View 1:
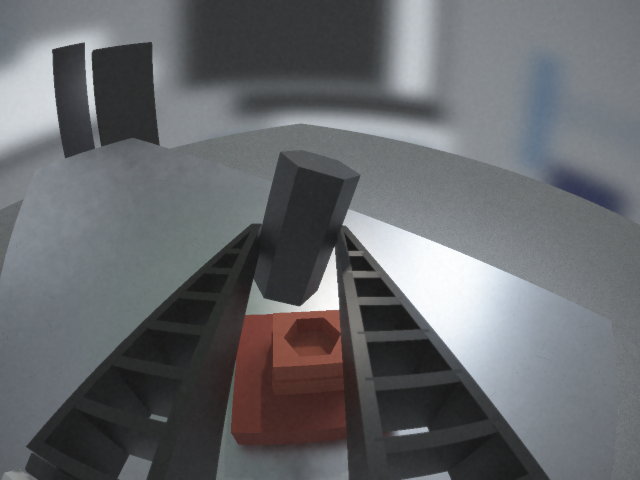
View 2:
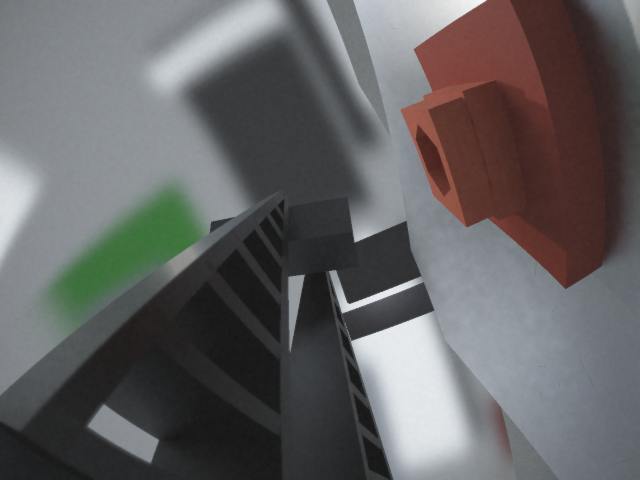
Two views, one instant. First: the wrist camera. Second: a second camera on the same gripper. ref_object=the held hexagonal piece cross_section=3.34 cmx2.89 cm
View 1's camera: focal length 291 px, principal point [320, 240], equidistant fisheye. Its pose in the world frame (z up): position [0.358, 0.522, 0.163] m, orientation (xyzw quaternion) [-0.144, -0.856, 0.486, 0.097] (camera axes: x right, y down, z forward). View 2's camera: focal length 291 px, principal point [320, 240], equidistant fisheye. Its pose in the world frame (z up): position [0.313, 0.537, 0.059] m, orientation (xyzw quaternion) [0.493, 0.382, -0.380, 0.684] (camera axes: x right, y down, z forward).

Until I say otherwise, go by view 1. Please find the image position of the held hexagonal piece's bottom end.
[284, 283]

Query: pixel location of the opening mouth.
[312, 335]

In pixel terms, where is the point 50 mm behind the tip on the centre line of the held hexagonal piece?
[313, 188]

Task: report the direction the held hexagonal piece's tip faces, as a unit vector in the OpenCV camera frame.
[-0.29, 0.84, 0.46]

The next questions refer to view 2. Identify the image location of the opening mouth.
[432, 161]

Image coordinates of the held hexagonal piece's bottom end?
[352, 231]

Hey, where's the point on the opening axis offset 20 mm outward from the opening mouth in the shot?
[389, 179]

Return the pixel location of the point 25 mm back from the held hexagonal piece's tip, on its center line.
[296, 240]

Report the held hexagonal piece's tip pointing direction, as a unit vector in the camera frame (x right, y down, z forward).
[0.98, -0.15, -0.12]

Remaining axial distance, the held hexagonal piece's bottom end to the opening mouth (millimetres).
43 mm

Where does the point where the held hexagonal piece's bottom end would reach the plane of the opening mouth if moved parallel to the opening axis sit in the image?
[443, 192]

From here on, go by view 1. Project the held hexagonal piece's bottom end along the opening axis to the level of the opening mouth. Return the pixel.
[288, 340]

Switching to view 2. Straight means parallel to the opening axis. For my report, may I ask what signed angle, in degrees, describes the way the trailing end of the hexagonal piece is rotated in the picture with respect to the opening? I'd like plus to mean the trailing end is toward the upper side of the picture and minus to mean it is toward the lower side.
+14°

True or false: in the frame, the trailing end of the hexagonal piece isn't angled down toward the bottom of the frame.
True

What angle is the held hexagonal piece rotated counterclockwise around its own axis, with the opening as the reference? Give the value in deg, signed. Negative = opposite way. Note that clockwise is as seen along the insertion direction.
-6

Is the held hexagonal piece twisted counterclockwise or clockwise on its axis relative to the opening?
clockwise

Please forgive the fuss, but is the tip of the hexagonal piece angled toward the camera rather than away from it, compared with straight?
No

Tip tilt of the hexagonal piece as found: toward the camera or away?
As found, the tip is tilted 5° away from the camera.
